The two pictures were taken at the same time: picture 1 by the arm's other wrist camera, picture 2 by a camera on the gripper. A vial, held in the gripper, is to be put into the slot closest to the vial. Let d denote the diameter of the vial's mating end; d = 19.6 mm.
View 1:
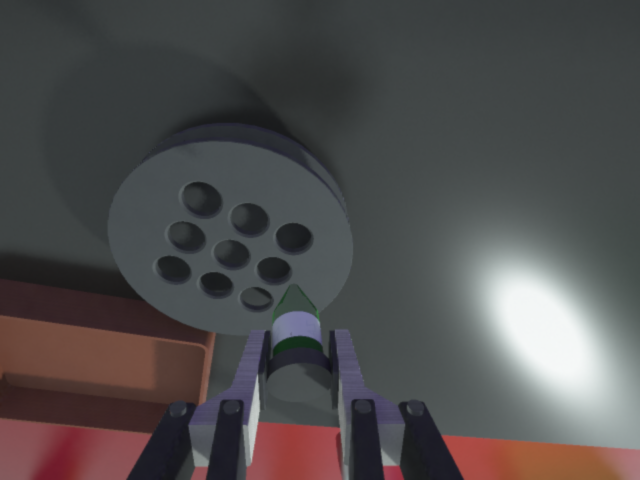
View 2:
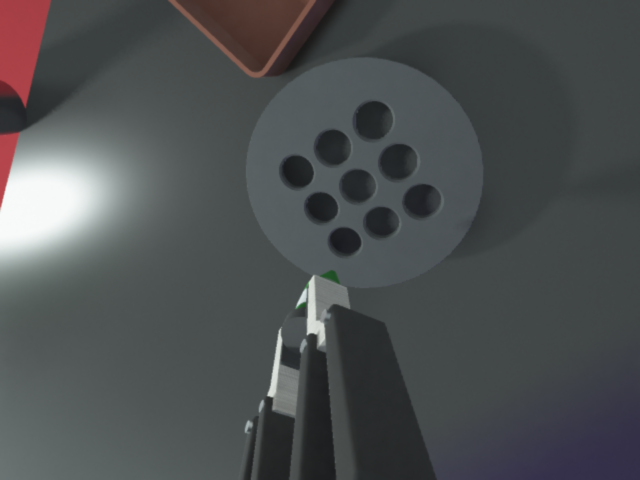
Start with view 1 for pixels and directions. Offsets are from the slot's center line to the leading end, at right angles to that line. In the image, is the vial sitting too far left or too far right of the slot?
Right
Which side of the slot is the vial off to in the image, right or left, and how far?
Right, 1 mm
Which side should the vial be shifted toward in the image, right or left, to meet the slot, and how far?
Left, 1 mm
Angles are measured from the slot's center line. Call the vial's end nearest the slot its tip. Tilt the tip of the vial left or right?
Right
